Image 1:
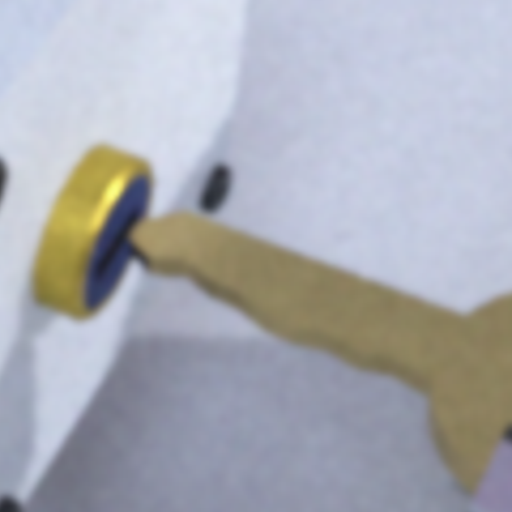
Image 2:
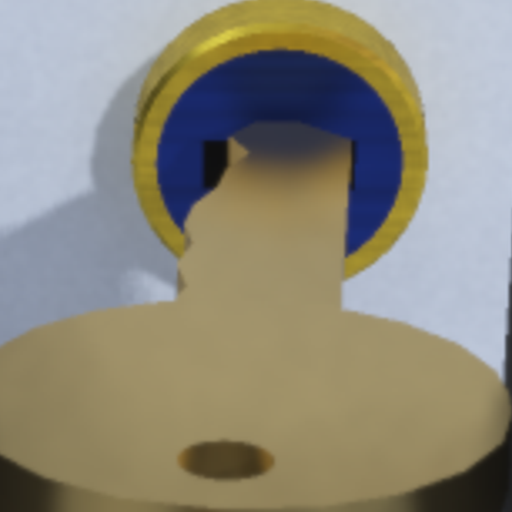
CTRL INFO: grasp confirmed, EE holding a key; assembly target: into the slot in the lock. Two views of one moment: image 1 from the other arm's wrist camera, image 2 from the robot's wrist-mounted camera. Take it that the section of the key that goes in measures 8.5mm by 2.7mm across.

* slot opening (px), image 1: (117, 242)
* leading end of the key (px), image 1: (136, 237)
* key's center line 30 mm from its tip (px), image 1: (430, 350)
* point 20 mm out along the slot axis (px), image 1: (306, 319)
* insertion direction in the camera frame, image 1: [-0.86, -0.38, 0.34]
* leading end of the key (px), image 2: (277, 144)
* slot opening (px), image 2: (279, 164)
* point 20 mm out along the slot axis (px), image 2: (281, 312)
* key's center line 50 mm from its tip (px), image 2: (224, 503)
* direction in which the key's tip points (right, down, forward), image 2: [0.13, -0.35, 0.93]
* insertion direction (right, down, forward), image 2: [0.08, -0.44, 0.89]
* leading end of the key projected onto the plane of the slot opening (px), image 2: (277, 131)
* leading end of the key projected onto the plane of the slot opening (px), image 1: (117, 229)
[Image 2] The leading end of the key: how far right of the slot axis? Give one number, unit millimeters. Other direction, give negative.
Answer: -0.1
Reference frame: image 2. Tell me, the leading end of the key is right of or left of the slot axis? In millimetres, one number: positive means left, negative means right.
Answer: +0.1
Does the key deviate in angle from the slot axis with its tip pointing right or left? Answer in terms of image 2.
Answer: right
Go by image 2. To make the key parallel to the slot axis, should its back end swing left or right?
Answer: right
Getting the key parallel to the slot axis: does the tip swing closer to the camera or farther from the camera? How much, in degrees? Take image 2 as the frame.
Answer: closer, 5°
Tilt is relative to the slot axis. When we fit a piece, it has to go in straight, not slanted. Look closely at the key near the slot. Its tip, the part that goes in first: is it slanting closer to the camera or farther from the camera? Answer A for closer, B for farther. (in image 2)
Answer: B
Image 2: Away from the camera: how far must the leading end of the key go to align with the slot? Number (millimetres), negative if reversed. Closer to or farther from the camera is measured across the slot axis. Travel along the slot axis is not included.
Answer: +2.1
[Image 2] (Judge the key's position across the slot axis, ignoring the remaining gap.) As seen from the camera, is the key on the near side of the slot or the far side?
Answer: near
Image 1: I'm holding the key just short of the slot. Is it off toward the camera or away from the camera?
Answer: It's off toward the camera.
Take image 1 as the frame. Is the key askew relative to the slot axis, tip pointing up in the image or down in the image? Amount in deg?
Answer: down, 1°
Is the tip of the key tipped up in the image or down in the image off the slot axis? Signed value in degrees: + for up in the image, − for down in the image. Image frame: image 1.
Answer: -1
